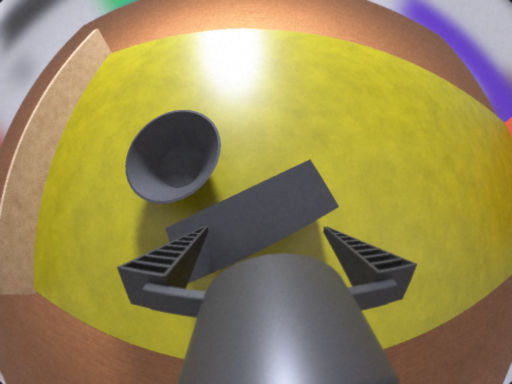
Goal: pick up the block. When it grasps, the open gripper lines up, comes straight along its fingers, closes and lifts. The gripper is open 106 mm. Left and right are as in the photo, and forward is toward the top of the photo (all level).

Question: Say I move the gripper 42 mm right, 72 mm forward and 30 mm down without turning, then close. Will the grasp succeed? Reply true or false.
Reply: false

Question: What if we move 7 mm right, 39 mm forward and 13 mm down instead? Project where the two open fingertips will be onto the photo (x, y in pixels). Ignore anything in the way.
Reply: [220, 192] and [322, 193]

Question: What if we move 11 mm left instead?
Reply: [196, 228] and [311, 229]
